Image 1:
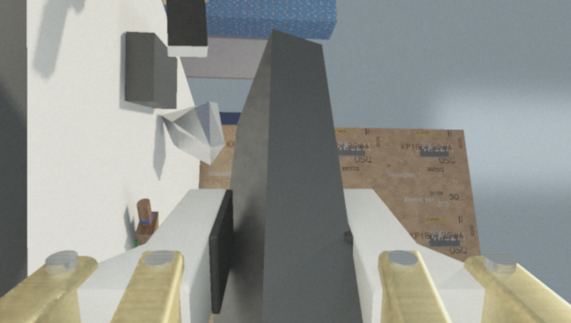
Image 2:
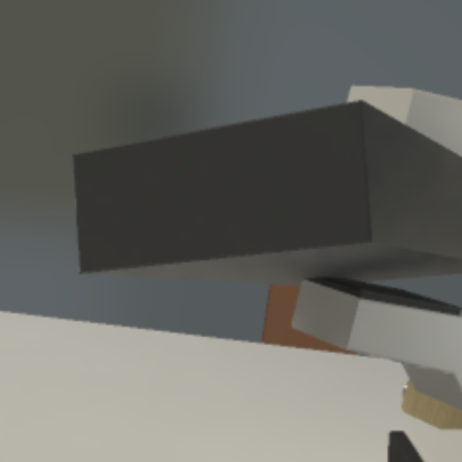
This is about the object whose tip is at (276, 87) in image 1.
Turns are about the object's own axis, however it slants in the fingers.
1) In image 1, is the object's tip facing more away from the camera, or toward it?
Away
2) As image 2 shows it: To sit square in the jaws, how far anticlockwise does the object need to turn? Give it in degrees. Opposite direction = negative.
-19
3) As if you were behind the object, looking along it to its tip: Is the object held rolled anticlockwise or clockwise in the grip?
Clockwise
